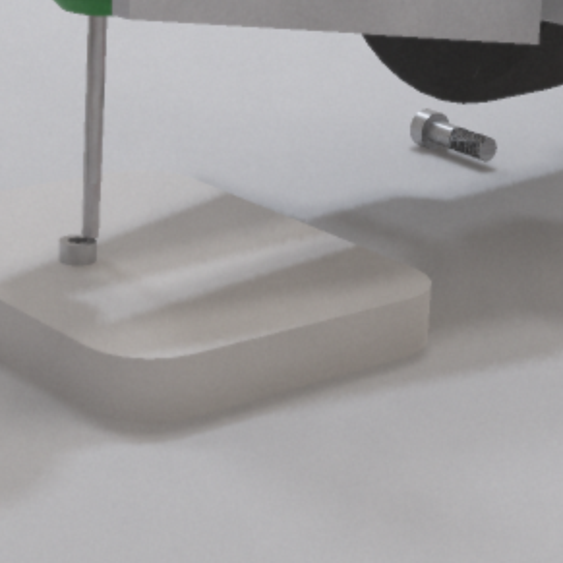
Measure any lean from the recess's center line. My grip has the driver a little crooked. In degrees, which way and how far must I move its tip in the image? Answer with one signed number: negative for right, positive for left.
-2°
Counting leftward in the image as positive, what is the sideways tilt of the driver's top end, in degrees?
-2°
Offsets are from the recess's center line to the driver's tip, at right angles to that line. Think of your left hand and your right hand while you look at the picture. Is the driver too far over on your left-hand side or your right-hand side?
It's too far over on the right-hand side.
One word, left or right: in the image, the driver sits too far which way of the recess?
right
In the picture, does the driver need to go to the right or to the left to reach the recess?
It needs to go to the left.
